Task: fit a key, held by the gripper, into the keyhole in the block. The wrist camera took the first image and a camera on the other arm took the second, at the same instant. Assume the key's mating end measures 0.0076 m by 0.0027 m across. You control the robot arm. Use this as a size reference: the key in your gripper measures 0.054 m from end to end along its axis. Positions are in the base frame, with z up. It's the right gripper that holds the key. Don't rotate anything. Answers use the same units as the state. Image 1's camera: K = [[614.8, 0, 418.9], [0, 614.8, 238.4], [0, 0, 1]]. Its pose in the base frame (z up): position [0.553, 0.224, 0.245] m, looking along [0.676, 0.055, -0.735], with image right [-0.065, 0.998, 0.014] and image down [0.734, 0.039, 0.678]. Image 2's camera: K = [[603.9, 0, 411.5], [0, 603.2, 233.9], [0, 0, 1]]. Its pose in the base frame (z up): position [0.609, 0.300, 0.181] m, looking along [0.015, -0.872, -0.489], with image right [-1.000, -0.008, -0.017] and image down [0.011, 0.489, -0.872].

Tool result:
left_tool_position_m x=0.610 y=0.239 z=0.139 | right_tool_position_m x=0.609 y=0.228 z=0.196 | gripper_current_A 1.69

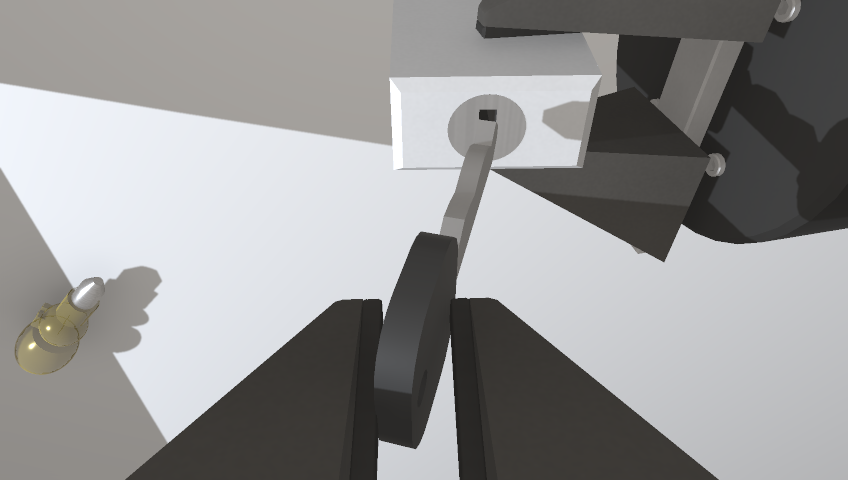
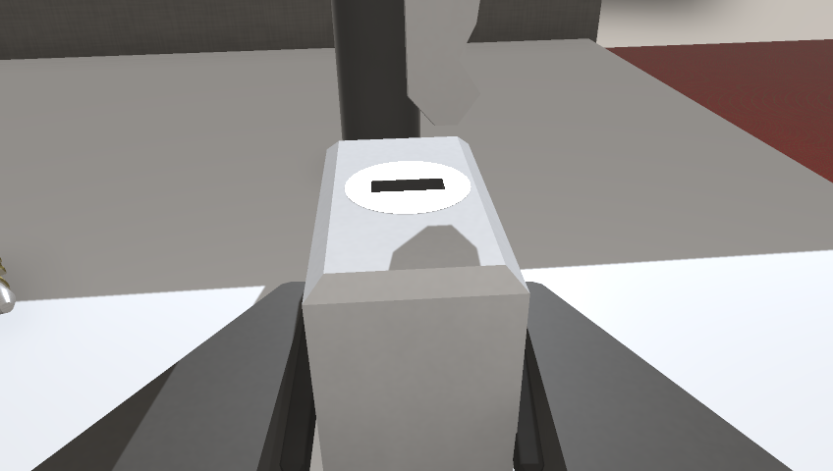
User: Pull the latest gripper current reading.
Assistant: 1.69 A

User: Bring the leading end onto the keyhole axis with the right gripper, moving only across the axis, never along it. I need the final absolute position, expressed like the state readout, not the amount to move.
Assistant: x=0.613 y=0.229 z=0.196
